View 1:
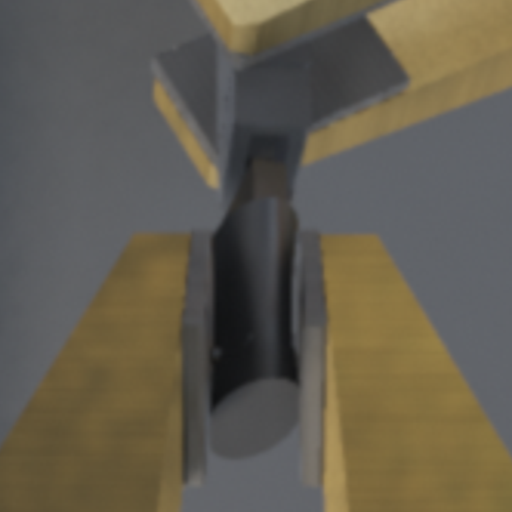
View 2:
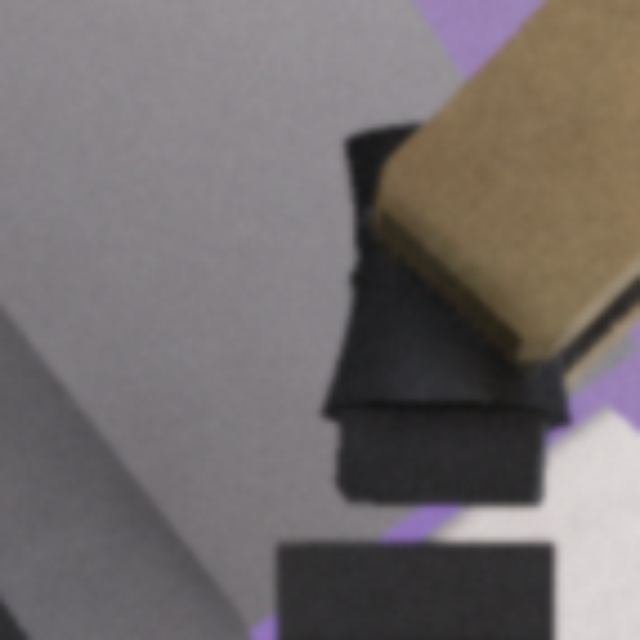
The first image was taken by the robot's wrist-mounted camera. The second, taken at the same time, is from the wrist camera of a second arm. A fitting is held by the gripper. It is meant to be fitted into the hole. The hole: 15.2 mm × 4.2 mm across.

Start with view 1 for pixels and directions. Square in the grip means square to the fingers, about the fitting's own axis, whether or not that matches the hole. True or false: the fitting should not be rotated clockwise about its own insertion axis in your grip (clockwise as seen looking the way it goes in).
True

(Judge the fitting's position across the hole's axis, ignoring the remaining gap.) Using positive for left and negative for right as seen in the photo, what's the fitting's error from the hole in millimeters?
+1 mm

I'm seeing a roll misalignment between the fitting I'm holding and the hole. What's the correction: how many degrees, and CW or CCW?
10° CCW

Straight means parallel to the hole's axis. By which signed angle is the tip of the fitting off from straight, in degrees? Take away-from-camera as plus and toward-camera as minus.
+4°

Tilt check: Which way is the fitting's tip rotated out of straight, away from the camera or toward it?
The tip is rotated 4° away from the camera.

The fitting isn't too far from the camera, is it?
No, it isn't.

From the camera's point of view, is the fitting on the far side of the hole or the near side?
The near side

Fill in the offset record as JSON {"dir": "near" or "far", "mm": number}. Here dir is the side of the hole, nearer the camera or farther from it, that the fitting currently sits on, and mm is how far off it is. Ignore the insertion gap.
{"dir": "near", "mm": 2}
